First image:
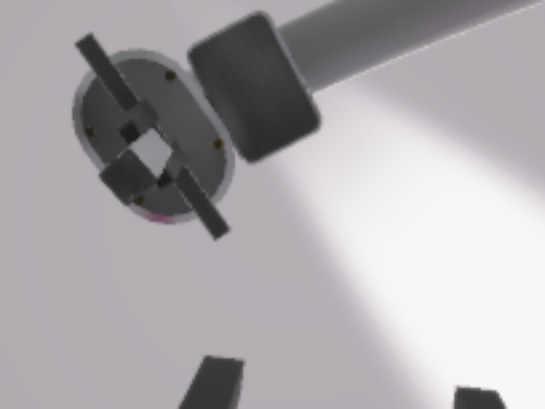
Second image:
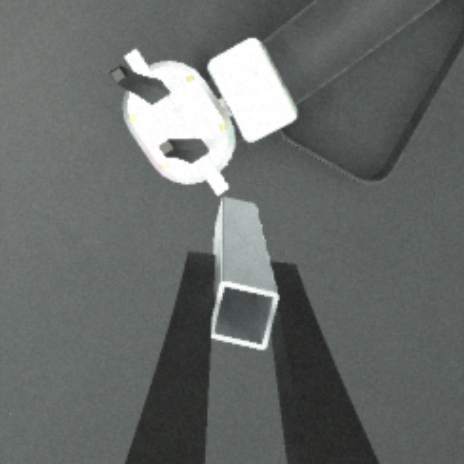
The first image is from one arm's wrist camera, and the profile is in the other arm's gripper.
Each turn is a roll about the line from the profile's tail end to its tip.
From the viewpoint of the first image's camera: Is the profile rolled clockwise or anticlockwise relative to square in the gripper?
Anticlockwise
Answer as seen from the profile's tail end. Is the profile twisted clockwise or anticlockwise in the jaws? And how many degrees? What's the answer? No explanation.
Clockwise, 6°
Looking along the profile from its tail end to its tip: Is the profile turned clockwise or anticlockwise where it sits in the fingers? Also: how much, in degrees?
Clockwise, 6°
